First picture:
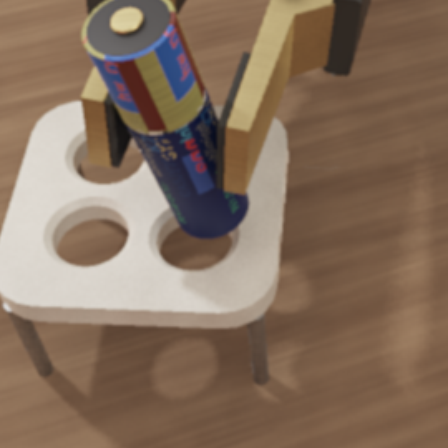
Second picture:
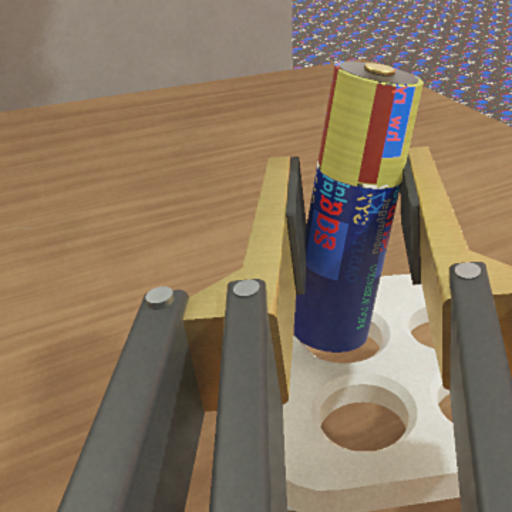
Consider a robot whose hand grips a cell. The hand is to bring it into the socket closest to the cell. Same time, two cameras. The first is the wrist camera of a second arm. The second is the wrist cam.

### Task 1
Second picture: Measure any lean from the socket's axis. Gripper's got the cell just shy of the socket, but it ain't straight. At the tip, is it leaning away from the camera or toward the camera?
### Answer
Toward

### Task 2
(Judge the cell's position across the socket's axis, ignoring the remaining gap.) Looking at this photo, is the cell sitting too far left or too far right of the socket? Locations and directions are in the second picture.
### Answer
It's sitting too far left.

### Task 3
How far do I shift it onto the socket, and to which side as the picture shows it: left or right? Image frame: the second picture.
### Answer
4 mm to the right

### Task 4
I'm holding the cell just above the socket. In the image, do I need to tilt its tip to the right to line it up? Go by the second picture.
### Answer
Yes

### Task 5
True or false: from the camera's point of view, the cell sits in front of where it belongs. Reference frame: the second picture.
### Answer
True
